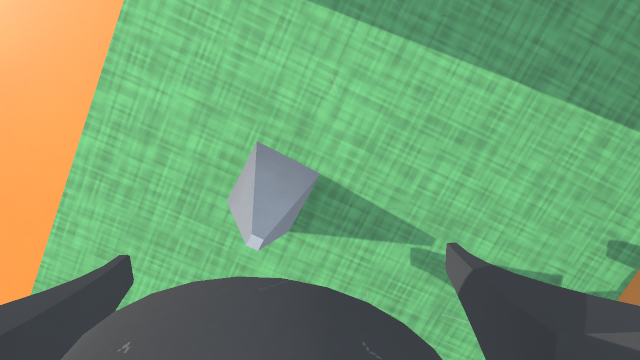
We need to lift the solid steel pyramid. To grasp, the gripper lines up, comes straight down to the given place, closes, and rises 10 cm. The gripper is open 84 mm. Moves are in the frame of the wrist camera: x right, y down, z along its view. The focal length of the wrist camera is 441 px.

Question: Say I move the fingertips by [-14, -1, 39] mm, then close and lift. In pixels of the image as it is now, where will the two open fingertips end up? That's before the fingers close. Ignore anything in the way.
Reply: [139, 244] and [374, 235]

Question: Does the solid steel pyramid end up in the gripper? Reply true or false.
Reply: false

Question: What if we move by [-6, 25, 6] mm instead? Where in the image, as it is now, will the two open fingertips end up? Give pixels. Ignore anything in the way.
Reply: [119, 352] and [417, 342]

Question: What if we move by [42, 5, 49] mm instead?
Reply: [296, 254] and [518, 246]

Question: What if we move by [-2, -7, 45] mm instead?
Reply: [178, 223] and [405, 215]

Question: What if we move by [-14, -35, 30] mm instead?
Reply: [130, 144] and [379, 135]
